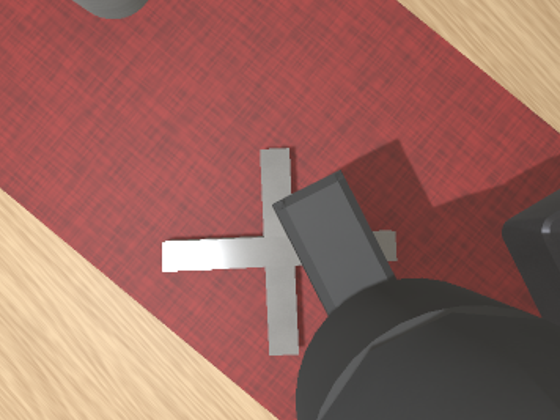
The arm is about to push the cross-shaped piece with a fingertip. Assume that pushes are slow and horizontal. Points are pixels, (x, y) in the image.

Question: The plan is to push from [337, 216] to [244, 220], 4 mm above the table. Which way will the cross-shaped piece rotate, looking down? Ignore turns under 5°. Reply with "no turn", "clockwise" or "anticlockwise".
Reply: anticlockwise
